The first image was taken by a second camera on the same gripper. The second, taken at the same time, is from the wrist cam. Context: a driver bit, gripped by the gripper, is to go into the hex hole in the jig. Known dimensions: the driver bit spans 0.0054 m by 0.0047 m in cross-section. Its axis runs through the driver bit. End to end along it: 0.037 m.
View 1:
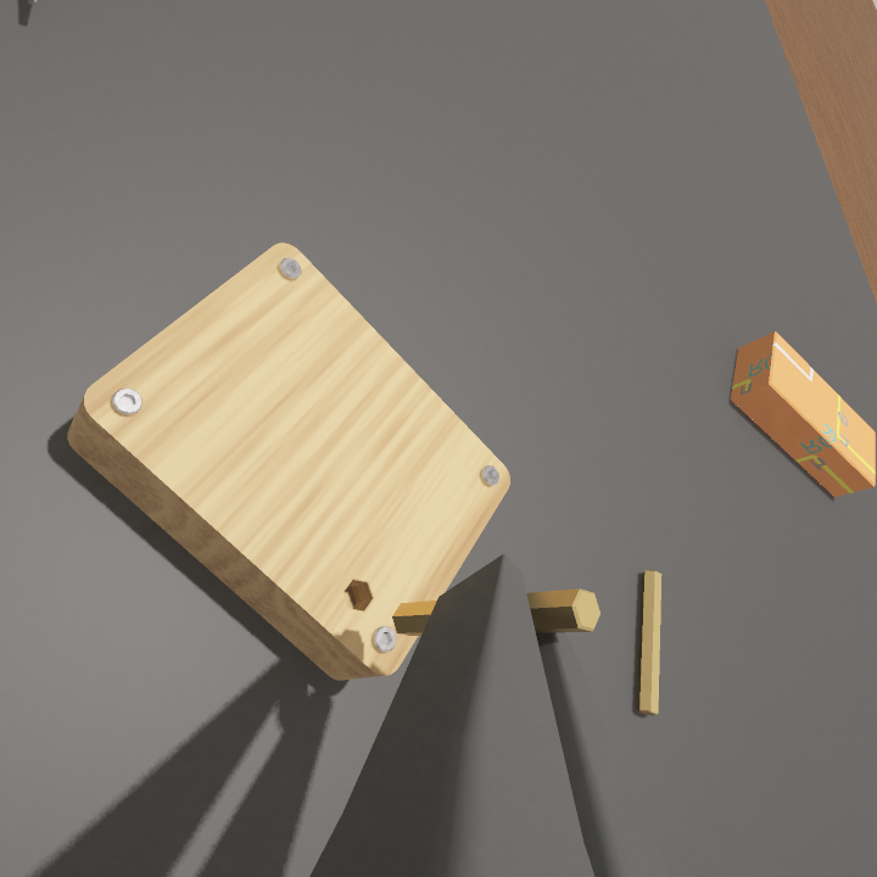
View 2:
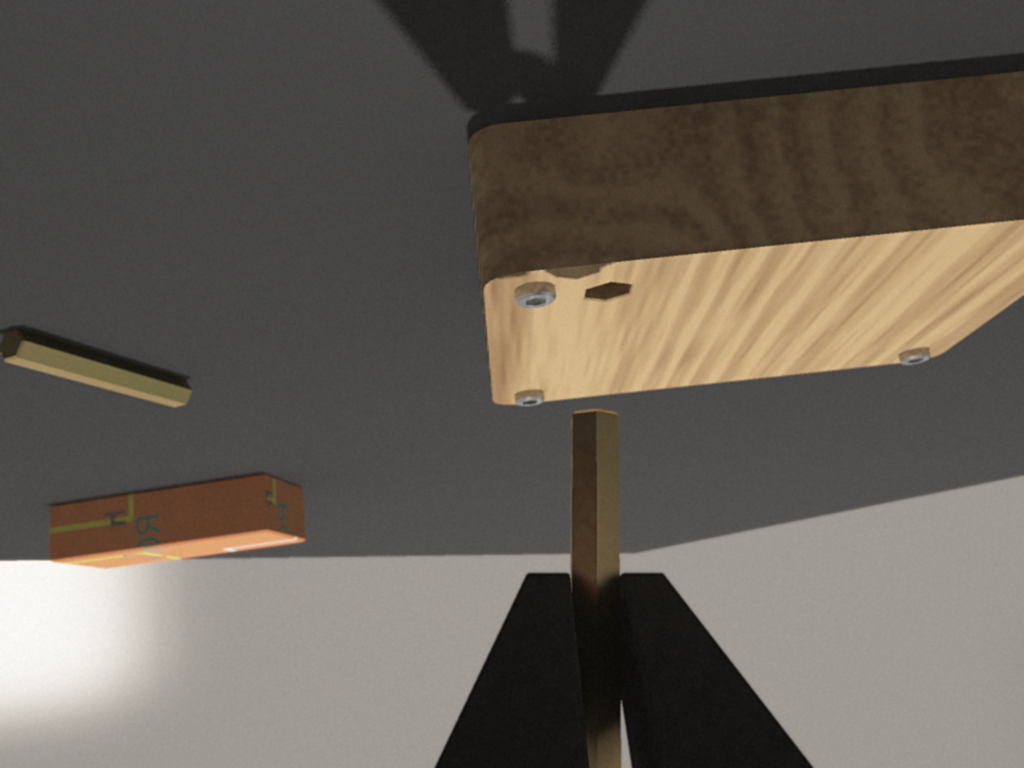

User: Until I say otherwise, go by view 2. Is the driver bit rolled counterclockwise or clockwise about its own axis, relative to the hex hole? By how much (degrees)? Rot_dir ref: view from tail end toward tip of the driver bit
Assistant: 0°
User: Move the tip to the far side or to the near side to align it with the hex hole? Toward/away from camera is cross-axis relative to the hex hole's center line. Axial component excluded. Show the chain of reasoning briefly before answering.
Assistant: View 2: tip at [594, 414], hex hole at [608, 292]
View 1: tip at [404, 619], hex hole at [358, 595]
Let g be the gap along the axis, d the offset away from view 2's camera, and s the offset to the right in view 2
s ≈ -3.3 mm
In view 2 it looks 12.2 mm out along the axis: 0.94 g + 0.34 d + 0.01 s = 12.2
In view 1 it looks 5.7 mm across the axis (down is positive): -0.67 d - 0.74 s = 5.7
Solving: g = 14.8 mm, d = -4.9 mm
=> Far side
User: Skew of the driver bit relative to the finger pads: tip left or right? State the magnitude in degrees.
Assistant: 1° right
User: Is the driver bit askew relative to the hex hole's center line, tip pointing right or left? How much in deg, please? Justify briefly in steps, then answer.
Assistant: Tip at [594, 414]
30 mm back along its center line: [595, 721]
If it were straight, that would be at [636, 719]
The difference has a component of 41.3 px left
At about 10.55 px/mm, that's 41.3 / 10.55 = 3.9 mm
Its tail end leans asin(3.9 / 30) = 7° that way, so its tip points right
=> 7° right
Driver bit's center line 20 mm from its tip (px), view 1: [491, 615]
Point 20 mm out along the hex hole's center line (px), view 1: [418, 577]
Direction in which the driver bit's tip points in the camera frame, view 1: [-0.64, 0.22, 0.73]
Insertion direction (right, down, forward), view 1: [-0.56, 0.31, 0.77]
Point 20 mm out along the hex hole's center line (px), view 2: [634, 467]
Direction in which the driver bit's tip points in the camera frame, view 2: [0.02, -0.96, 0.27]
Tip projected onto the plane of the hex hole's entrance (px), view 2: [576, 281]
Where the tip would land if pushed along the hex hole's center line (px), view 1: [360, 629]
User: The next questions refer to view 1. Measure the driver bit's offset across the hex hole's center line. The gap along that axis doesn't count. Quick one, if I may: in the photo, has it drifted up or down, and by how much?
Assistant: Down, 5.8 mm
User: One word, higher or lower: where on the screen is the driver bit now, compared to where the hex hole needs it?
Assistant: lower
